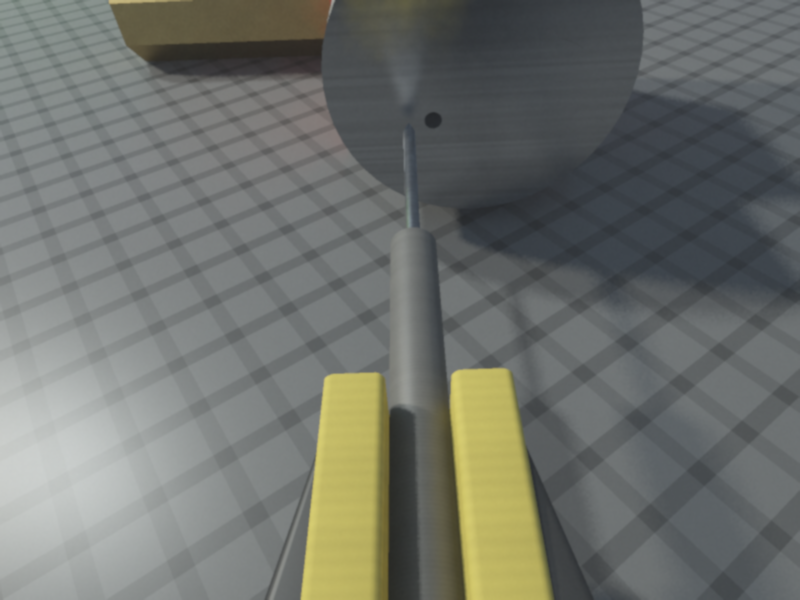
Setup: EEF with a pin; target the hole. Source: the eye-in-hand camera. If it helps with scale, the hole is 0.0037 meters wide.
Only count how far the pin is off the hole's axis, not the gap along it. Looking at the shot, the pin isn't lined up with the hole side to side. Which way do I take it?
Right

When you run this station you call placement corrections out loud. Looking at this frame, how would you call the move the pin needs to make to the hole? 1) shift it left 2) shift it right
2
